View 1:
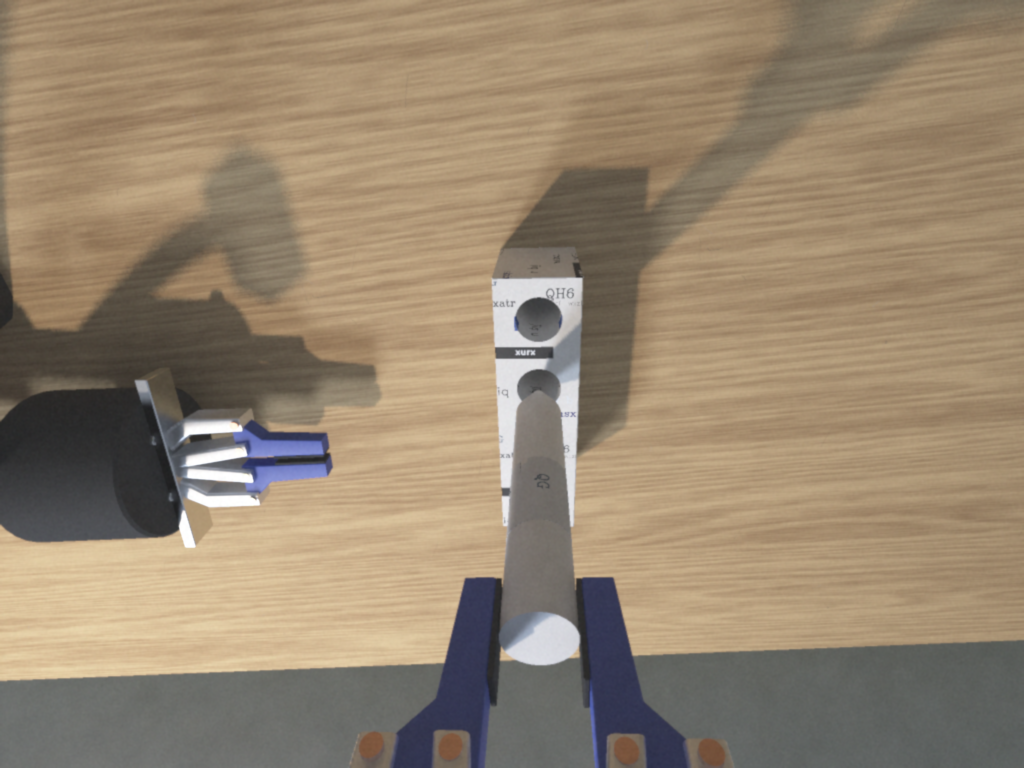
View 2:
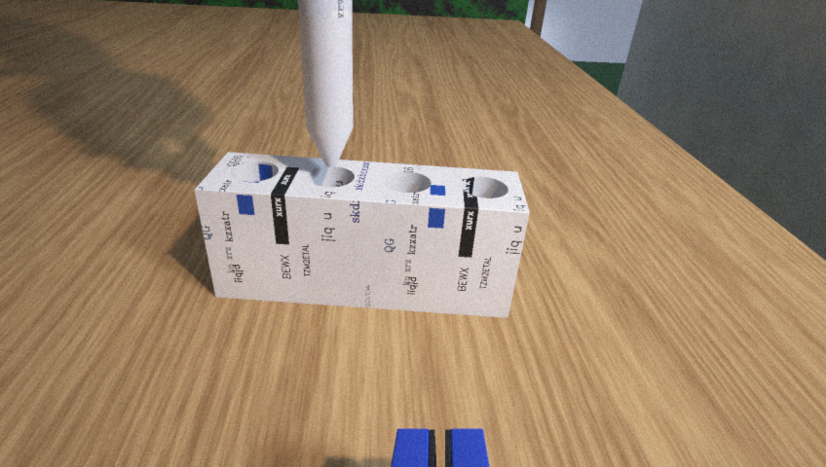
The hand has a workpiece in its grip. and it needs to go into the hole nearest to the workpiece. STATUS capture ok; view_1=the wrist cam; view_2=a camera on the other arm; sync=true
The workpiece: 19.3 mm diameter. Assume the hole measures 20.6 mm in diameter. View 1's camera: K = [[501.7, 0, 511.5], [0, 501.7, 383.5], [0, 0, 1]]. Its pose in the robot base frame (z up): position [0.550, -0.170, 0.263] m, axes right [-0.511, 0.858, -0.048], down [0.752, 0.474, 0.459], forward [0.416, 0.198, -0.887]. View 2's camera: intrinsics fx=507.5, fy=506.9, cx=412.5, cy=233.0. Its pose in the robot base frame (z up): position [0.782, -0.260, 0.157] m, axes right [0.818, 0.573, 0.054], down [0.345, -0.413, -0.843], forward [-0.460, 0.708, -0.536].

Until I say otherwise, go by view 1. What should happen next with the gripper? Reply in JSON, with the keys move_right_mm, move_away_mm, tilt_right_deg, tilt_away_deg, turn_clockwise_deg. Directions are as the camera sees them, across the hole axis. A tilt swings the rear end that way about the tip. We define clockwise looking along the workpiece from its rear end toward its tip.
{"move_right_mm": 0.2, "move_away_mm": -0.1, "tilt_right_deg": 0, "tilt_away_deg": 0, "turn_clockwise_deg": 0}
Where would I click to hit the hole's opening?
x=538, y=389
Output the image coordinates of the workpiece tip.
x=538, y=395
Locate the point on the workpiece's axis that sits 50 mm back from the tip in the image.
x=538, y=460
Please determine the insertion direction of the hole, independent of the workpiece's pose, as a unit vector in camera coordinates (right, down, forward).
[0.05, -0.46, 0.89]
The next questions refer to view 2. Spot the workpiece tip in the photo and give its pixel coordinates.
x=331, y=164
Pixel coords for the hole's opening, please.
x=331, y=176
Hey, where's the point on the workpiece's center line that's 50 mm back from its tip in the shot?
x=326, y=44
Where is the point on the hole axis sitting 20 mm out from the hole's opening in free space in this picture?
x=329, y=133
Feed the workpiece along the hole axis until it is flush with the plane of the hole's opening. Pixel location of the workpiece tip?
x=331, y=176
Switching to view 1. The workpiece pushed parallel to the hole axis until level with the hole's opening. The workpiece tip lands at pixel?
x=538, y=389
